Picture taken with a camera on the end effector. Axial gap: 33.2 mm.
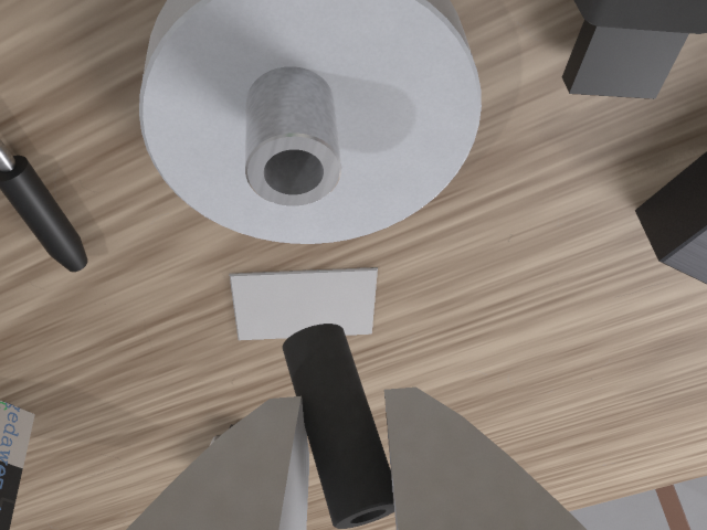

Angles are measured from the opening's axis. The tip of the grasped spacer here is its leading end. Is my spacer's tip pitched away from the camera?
No.
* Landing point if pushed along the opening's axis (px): (304, 187)
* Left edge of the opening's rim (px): (263, 174)
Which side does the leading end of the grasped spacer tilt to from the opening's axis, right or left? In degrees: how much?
13° left
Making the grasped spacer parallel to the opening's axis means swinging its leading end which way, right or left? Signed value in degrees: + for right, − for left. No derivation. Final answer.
13
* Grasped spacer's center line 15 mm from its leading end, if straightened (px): (318, 430)
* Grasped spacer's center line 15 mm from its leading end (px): (342, 434)
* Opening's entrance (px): (293, 172)
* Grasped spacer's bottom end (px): (313, 339)
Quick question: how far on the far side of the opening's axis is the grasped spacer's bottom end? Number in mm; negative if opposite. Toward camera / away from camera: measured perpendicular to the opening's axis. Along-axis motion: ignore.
3.6
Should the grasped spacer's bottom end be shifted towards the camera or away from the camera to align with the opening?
Towards
